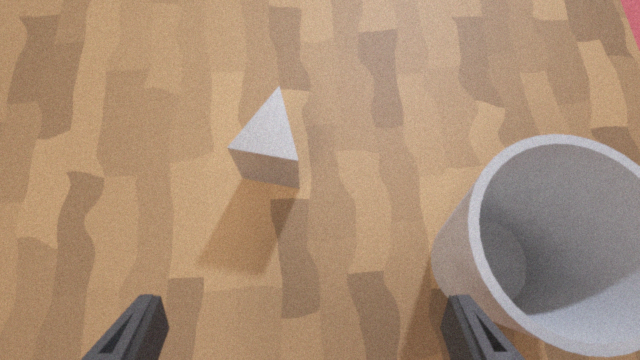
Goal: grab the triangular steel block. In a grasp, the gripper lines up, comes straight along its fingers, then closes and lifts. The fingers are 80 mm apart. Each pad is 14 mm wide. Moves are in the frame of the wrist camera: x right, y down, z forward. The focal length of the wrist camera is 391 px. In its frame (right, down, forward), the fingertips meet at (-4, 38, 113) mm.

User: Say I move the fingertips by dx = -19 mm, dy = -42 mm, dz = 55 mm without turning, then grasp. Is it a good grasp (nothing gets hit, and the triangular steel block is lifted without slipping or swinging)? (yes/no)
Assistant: no

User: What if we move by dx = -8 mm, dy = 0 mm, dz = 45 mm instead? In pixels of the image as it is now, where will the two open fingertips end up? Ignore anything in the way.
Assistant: (189, 273) and (388, 273)

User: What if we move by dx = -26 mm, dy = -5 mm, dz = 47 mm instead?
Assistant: (146, 260) and (344, 260)

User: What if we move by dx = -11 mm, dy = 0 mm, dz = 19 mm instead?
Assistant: (155, 291) and (392, 291)

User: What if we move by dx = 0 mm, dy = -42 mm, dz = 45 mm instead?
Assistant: (210, 168) and (408, 170)
